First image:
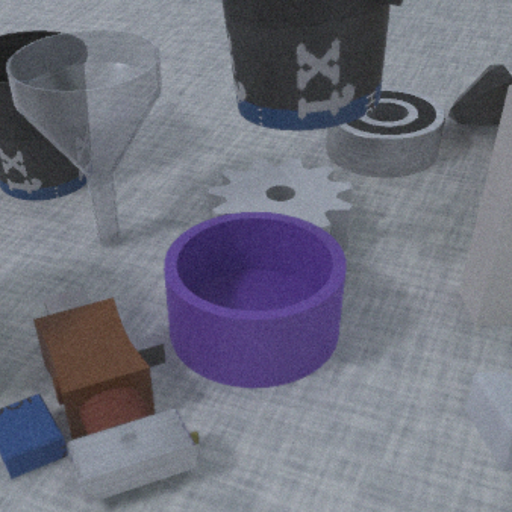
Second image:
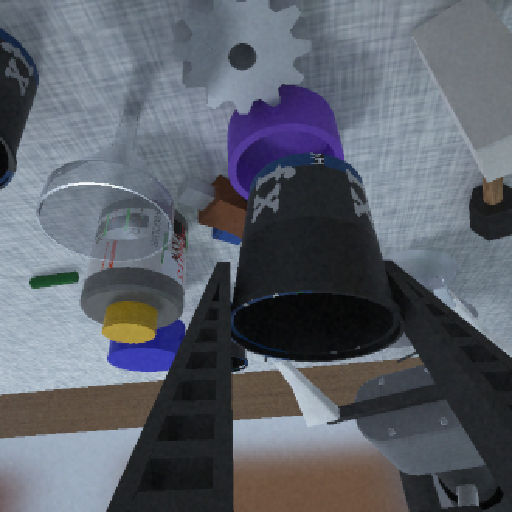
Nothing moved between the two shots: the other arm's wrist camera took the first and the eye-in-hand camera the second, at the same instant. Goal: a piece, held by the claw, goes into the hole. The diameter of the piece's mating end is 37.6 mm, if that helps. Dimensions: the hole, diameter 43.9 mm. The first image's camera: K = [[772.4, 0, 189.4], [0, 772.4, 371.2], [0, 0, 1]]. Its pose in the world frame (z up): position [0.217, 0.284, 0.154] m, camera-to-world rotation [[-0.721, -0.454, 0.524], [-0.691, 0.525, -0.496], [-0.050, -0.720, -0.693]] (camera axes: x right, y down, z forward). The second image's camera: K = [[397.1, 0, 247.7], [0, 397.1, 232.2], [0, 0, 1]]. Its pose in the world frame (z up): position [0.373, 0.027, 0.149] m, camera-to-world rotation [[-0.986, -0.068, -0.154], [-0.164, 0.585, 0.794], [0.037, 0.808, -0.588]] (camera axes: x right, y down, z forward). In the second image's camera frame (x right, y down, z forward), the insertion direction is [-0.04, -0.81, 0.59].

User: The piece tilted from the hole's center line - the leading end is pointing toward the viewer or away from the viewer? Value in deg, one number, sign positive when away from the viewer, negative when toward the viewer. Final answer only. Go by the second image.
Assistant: 1
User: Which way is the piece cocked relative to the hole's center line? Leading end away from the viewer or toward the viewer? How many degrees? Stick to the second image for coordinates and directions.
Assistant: away, 1 deg
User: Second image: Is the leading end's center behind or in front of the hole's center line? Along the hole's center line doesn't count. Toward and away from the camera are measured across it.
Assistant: in front
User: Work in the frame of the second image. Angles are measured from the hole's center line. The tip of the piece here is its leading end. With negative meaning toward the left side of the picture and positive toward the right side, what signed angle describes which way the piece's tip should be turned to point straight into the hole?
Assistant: -5°
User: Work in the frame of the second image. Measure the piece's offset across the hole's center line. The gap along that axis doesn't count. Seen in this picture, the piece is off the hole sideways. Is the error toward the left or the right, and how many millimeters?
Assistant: Toward the right, 5.9 mm
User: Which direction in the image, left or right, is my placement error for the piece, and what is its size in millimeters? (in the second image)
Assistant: Right, 5.9 mm
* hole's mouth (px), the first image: (254, 261)
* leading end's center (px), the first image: (308, 100)
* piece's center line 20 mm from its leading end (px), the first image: (306, 21)
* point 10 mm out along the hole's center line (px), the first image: (254, 231)
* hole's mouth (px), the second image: (286, 170)
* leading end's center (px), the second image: (305, 195)
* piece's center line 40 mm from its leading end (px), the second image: (310, 304)
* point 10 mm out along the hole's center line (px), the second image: (288, 187)
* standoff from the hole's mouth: 37.0 mm
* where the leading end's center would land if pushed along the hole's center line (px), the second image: (293, 123)
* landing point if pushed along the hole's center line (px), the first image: (301, 218)
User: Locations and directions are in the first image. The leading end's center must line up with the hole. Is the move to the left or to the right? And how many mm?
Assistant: left, 13.1 mm
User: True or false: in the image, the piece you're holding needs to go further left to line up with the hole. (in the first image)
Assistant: True
